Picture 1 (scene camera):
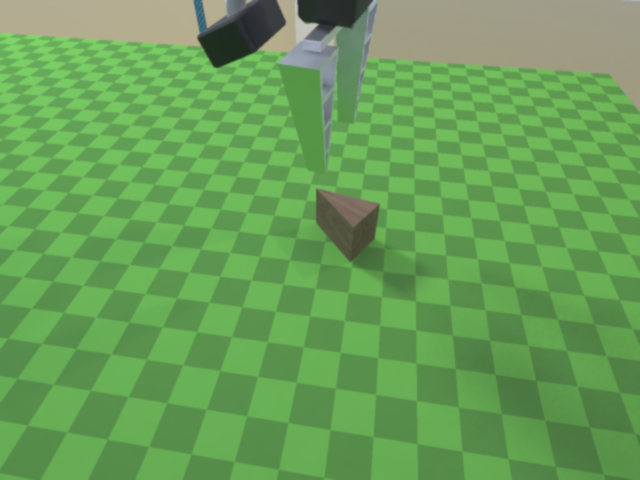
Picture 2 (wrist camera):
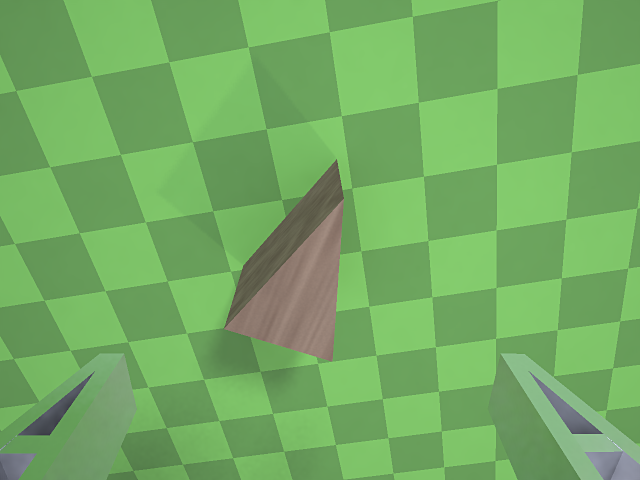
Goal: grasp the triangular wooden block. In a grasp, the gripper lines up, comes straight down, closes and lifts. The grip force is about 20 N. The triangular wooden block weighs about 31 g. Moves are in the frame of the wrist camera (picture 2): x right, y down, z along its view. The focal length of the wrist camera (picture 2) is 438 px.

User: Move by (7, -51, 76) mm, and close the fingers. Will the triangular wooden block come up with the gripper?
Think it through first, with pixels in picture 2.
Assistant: Open fingertips: (238, 175) and (431, 176)
Their height above the table: 11 mm
Way in: clear.
The fingers overlap it by 34 mm from their tips.
Width at the pads: 10 mm
Once gripped, the pads press on it about 20° from head-on.
Weight: about 31 g
Center of mass: (300, 268), 33 mm horizontally from the middle of where it's gripped
The pads can hold that.
Answer: Yes
